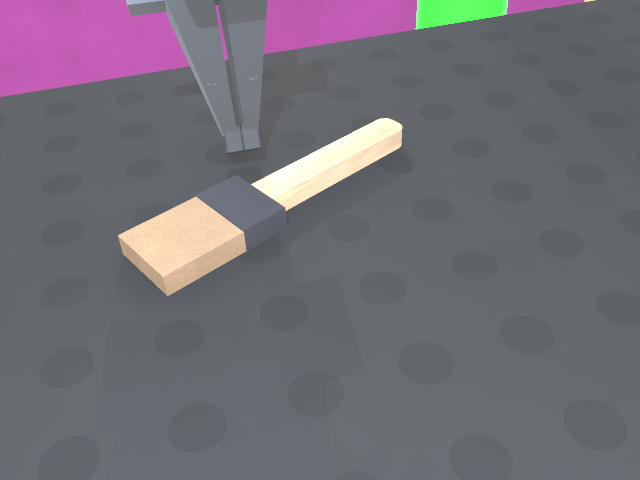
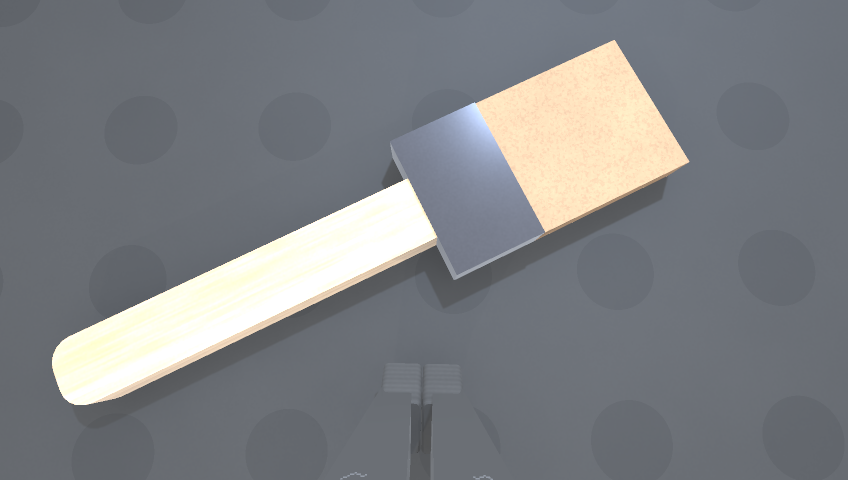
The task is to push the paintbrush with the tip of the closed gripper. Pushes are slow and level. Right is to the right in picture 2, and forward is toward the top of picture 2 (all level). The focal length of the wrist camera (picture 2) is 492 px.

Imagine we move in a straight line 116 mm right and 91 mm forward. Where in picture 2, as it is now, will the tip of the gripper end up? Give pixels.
[823, 63]

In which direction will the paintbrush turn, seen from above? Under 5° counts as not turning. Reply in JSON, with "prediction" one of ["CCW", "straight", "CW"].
{"prediction": "straight"}

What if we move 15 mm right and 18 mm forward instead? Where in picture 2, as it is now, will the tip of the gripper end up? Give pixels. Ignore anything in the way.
[477, 318]

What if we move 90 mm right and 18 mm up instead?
[829, 397]
